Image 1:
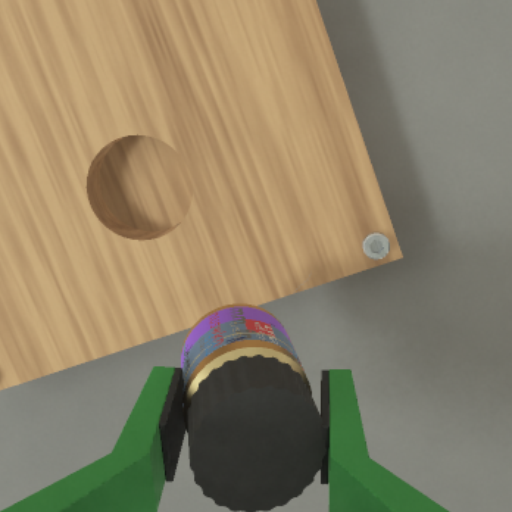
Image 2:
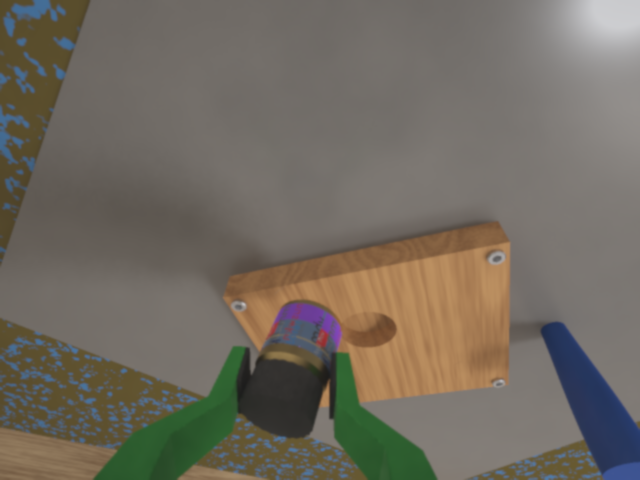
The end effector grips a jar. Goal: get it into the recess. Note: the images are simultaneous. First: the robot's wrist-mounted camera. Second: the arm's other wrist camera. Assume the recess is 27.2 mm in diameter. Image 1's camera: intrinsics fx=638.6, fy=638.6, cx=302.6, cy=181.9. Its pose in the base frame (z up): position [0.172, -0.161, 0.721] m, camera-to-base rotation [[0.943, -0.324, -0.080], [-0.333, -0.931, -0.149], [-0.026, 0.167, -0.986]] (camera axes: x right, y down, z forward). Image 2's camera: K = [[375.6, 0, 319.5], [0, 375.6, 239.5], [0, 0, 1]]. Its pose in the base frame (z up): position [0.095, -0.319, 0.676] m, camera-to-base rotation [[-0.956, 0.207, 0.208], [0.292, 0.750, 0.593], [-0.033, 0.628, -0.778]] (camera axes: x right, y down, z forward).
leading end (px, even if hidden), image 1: (235, 352)
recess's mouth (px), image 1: (139, 188)
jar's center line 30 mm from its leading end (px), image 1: (252, 423)
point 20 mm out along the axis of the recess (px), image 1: (114, 204)
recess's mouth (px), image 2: (367, 330)
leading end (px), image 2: (311, 319)
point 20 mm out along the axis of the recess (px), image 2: (371, 368)
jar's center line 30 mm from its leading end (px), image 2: (284, 391)
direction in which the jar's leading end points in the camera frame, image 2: [0.26, -0.59, 0.76]
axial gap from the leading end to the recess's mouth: 22 mm
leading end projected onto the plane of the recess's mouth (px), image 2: (314, 277)
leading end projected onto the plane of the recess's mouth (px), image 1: (246, 315)
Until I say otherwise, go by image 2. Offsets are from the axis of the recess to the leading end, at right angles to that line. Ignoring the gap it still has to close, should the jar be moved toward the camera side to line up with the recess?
No
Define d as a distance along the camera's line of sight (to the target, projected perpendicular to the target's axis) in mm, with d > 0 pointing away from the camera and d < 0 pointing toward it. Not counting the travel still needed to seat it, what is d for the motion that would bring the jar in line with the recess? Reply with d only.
36
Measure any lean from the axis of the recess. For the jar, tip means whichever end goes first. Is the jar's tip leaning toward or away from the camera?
It's leaning away from the camera.
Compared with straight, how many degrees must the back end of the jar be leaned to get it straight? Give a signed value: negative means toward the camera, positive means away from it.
+2.0°
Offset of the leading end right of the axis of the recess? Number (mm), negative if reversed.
-24
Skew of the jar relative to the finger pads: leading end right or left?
right
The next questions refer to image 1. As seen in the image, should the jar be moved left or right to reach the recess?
Left
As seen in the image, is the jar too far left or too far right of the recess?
Too far right
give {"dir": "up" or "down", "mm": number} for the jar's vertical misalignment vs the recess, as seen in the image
{"dir": "down", "mm": 34}
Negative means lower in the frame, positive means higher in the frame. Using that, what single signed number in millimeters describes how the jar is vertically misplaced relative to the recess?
-34 mm
